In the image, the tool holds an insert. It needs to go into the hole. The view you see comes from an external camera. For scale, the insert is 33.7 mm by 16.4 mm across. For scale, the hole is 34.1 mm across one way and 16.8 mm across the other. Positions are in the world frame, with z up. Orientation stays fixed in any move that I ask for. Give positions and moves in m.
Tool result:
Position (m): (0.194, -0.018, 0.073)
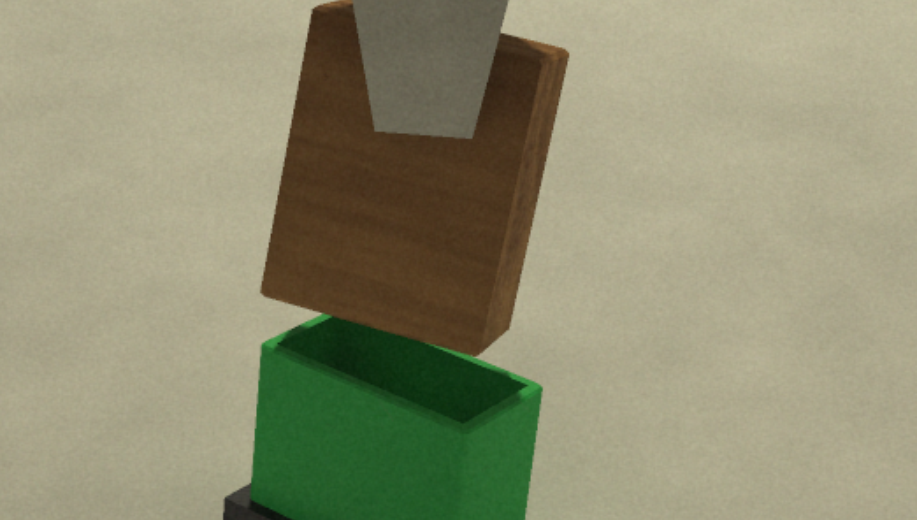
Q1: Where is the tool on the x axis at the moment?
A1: 0.194

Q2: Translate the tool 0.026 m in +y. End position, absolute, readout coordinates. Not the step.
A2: (0.194, 0.008, 0.073)
